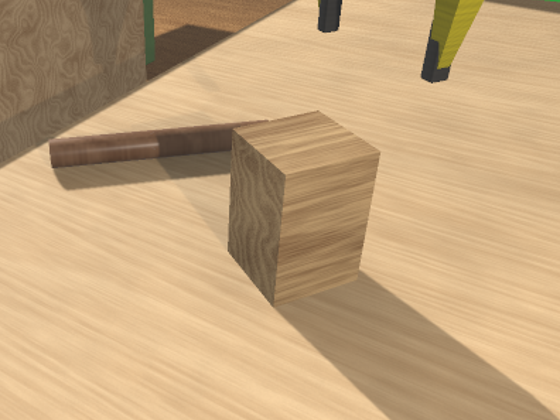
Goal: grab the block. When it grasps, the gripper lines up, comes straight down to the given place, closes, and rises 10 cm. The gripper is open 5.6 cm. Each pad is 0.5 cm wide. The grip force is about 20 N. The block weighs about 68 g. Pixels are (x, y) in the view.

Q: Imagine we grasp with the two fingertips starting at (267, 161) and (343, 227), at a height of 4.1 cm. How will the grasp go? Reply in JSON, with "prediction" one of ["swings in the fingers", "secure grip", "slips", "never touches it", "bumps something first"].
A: {"prediction": "secure grip"}
